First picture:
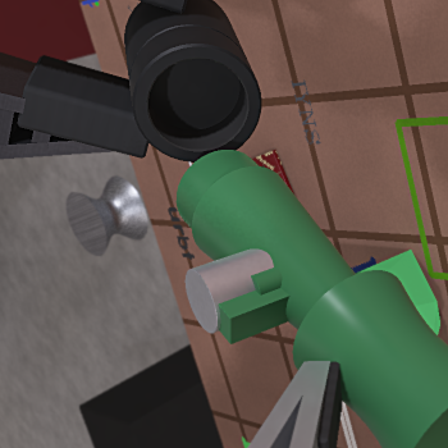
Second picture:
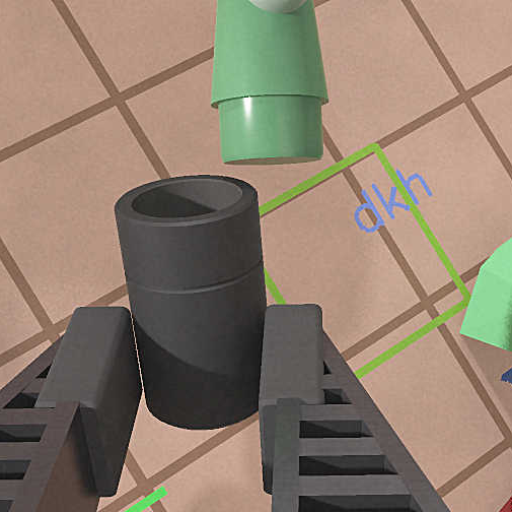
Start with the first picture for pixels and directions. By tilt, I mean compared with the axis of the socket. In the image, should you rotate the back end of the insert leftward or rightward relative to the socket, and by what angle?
Leftward, 19°

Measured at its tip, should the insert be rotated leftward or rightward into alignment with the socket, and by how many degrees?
Rightward, 19°

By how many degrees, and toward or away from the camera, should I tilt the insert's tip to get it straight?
11 degrees, away from the camera.

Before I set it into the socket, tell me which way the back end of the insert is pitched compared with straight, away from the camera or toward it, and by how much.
Away from the camera by 11°

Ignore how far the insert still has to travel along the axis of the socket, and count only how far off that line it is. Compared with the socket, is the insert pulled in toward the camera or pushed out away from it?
Pushed out

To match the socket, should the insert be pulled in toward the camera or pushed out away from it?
Pulled in

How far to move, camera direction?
13.7 mm toward the camera.
